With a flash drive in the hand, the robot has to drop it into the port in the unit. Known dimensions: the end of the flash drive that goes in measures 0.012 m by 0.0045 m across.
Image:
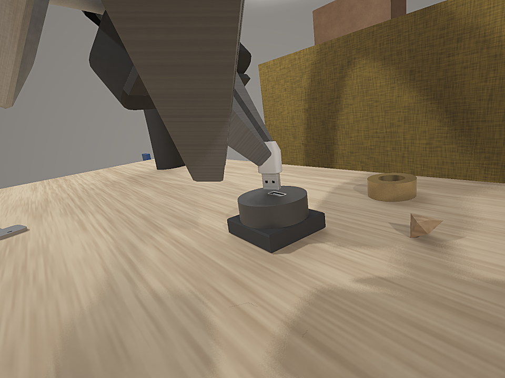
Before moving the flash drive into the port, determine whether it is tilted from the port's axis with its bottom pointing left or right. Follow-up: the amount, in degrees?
0.5° left
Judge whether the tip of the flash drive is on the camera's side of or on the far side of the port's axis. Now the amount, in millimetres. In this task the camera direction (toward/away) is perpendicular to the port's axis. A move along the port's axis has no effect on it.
Can't tell exactly from this view: somewhere between 1.0 mm to the camera's side and 10.0 mm to the far side. I'd look again from closer, or from another side.
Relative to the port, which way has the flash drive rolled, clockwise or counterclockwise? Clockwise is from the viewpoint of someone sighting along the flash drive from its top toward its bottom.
Counterclockwise
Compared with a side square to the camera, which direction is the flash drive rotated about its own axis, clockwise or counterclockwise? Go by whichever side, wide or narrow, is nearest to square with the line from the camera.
Clockwise
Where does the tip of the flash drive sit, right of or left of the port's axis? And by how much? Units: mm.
2.8 mm left
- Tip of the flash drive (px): [272, 188]
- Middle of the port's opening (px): [276, 193]
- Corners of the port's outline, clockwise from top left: [268, 193], [273, 191], [285, 194], [280, 196]
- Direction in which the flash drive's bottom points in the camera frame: [0.12, 0.96, 0.26]
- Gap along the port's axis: 2.4 mm
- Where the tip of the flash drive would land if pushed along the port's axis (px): [272, 192]
